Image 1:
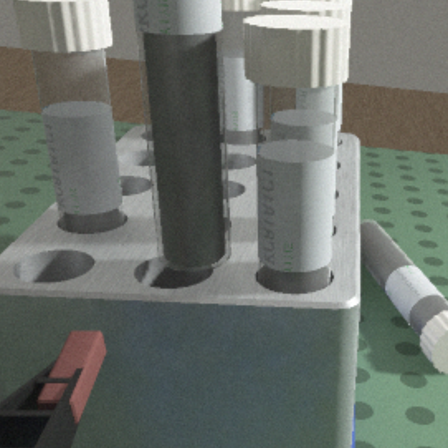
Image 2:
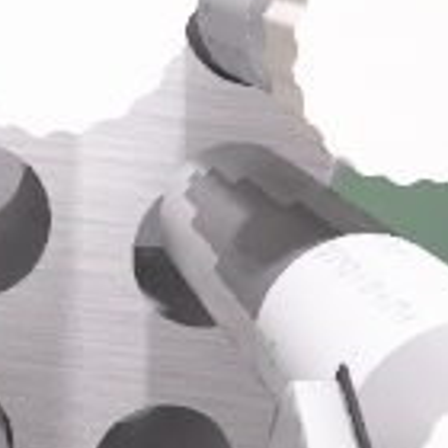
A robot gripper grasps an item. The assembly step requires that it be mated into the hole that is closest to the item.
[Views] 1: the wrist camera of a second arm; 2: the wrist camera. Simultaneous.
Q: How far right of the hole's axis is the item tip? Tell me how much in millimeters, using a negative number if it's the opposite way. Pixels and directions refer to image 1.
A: 6.5
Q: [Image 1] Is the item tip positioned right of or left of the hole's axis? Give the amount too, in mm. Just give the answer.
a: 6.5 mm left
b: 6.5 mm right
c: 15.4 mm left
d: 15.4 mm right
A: b
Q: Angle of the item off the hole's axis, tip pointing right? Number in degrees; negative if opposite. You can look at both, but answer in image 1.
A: 0
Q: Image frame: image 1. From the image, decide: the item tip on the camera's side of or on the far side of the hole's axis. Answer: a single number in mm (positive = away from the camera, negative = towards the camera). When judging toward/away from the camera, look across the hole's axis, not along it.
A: -2.4
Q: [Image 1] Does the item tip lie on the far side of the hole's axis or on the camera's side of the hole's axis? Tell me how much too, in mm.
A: 2.4 mm to the camera's side
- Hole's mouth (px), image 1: (174, 270)
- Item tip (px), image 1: (195, 257)
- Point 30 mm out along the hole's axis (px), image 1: (165, 173)
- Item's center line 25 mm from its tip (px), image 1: (189, 175)
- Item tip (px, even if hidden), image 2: (231, 215)
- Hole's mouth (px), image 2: (209, 252)
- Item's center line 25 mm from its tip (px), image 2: (271, 253)
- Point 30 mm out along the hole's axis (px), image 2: (253, 304)
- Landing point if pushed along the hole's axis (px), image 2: (224, 208)
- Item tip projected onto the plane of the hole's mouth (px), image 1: (196, 272)
